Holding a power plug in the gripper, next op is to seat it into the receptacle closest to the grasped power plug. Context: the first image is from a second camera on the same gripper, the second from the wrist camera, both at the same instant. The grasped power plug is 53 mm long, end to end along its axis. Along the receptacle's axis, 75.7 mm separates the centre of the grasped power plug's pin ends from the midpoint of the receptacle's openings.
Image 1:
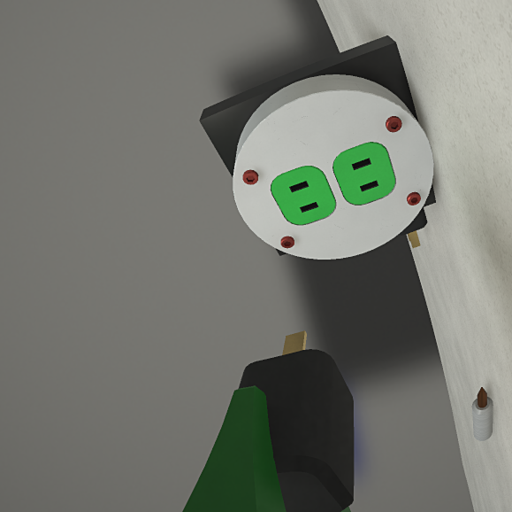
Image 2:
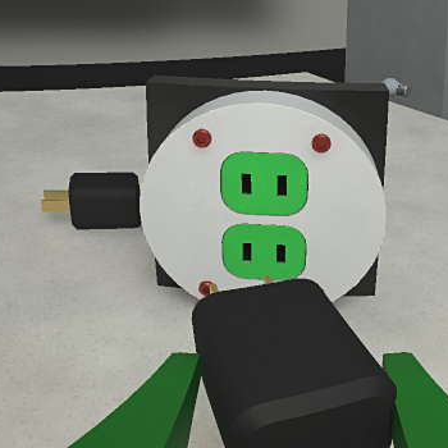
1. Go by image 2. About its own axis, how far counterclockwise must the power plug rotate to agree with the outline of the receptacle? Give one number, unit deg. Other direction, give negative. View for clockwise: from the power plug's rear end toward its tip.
-2

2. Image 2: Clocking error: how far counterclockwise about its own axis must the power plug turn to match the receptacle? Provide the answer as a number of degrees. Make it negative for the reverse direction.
-2

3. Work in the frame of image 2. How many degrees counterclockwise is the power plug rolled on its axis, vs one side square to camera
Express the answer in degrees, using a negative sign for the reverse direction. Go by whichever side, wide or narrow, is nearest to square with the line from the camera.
-16

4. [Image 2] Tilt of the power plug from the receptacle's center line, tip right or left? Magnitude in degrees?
left, 19 degrees

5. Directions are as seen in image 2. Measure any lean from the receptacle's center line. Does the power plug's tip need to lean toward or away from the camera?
It needs to lean toward the camera.

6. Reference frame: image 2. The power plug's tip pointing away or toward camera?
away

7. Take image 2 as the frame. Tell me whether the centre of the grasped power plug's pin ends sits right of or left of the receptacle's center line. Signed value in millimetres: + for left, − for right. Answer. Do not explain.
1.1

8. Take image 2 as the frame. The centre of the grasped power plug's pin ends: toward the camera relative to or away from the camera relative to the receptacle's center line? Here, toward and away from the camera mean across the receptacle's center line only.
toward

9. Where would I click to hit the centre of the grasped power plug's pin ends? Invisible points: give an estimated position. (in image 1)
x=304, y=348

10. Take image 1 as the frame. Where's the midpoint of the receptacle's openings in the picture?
x=304, y=197

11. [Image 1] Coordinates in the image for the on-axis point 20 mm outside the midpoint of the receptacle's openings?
x=307, y=226

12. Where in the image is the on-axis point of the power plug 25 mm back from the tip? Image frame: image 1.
x=296, y=408

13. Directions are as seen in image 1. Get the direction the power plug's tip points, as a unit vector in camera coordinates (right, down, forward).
[0.15, -0.26, 0.95]

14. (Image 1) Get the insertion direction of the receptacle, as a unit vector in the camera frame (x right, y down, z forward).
[0.00, -0.55, 0.84]

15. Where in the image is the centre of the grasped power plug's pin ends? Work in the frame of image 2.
x=240, y=289

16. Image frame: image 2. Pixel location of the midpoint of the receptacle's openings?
x=264, y=184

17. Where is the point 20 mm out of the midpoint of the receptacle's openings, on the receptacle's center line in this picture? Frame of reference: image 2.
x=259, y=208

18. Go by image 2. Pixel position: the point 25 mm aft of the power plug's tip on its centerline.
x=271, y=353

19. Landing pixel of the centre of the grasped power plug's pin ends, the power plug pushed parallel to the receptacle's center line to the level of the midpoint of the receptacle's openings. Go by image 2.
x=263, y=171

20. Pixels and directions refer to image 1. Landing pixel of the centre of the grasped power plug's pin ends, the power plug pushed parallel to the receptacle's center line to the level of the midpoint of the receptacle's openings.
x=293, y=201
